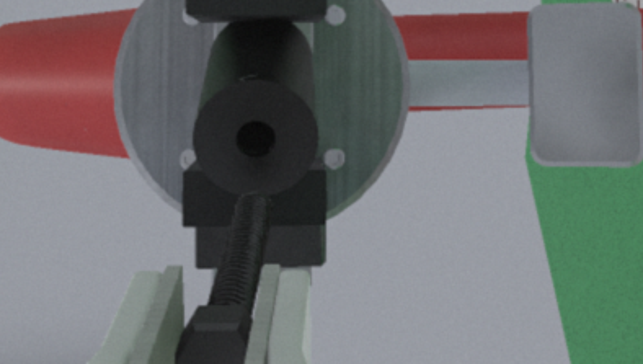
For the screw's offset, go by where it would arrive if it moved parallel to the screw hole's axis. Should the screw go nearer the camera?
Yes
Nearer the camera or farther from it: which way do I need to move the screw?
Nearer the camera.
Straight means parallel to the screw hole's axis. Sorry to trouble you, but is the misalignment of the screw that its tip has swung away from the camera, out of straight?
Yes
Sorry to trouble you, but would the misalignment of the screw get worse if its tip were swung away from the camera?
Yes
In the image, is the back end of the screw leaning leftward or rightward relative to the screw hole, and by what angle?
Leftward, 4.4°
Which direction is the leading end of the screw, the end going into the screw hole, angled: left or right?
right
